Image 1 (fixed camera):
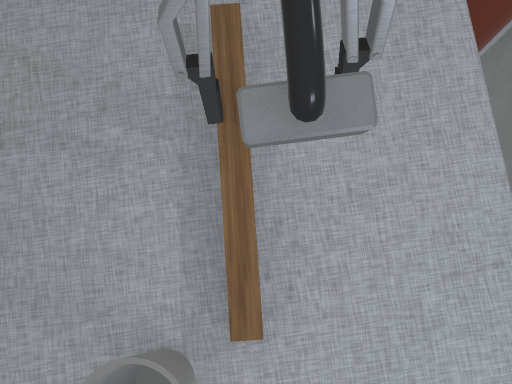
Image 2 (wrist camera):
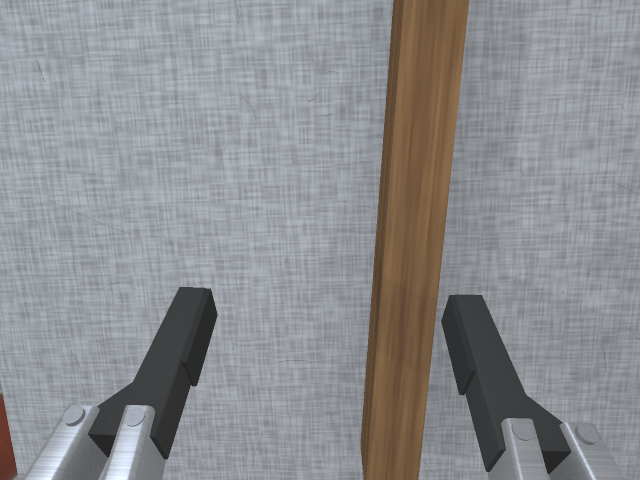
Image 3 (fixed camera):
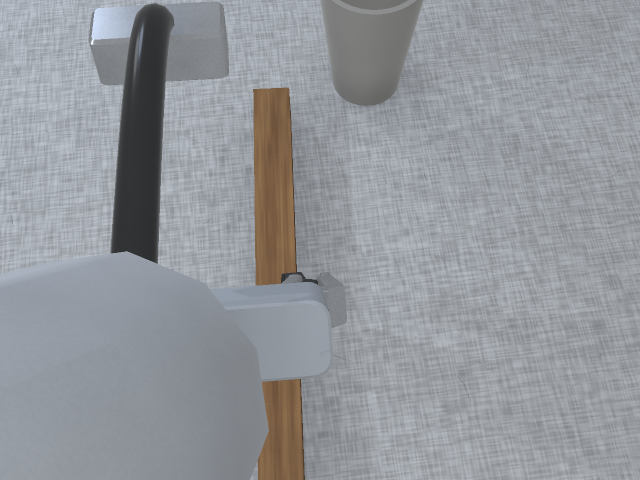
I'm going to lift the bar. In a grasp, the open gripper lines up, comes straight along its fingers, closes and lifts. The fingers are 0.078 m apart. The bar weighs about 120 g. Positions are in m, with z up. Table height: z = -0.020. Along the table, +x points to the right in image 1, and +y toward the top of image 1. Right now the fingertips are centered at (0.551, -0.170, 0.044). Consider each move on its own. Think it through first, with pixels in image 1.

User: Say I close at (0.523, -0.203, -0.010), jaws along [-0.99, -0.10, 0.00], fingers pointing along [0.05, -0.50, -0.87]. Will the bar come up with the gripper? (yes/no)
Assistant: Open fingertips: (192, 177) and (289, 167)
Their height above the table: 0.010 m
Way in: clear.
The fingers overlap it by 0.029 m from their tips.
Width at the pads: 0.024 m
Once gripped, the pads press on it head-on.
Weight: about 120 g
Center of mass: (236, 167)
The pads can hold that.
Answer: yes

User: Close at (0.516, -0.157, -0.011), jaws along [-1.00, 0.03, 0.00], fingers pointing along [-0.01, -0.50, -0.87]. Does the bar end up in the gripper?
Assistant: Open fingertips: (184, 116) and (280, 118)
Their height above the table: 0.009 m
Way in: clear.
The fingers overlap it by 0.031 m from their tips.
Width at the pads: 0.025 m
Once gripped, the pads press on it about 5° from head-on.
Weight: about 120 g
Center of mass: (236, 167)
The pads can hold that.
Answer: Yes.
